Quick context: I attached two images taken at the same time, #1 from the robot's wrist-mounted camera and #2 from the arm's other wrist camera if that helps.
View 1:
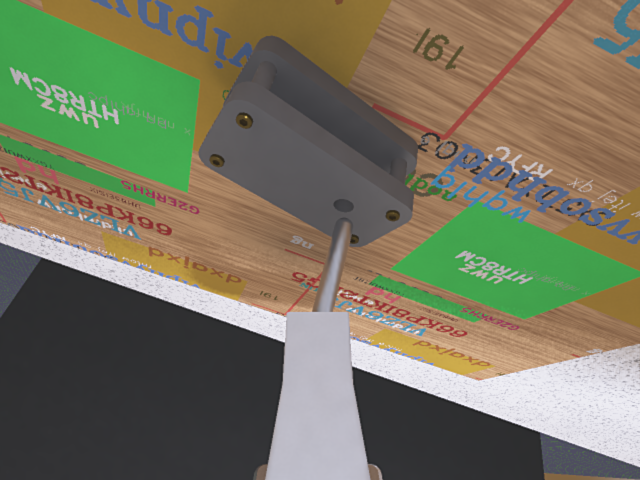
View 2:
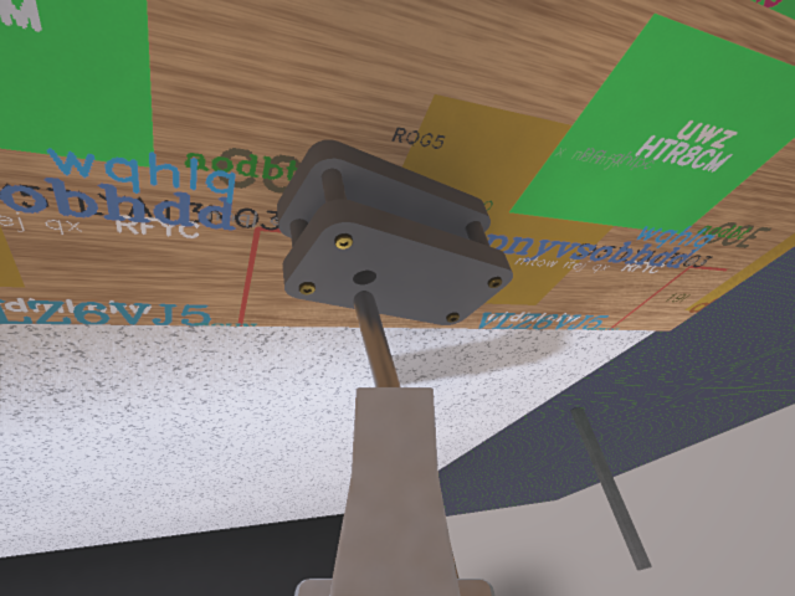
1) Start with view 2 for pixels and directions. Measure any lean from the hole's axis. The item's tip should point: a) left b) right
b
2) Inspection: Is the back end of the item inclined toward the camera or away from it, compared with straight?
The back end is inclined 6° toward the camera.
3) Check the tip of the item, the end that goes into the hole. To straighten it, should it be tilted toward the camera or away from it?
Toward the camera
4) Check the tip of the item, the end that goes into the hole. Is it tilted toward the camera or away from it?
Away from it
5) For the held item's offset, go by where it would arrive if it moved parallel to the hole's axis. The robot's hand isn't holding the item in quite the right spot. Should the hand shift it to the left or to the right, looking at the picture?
It should shift it to the right.
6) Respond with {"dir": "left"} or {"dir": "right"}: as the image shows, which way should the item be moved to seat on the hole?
{"dir": "right"}
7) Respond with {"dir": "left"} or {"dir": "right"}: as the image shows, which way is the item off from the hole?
{"dir": "left"}
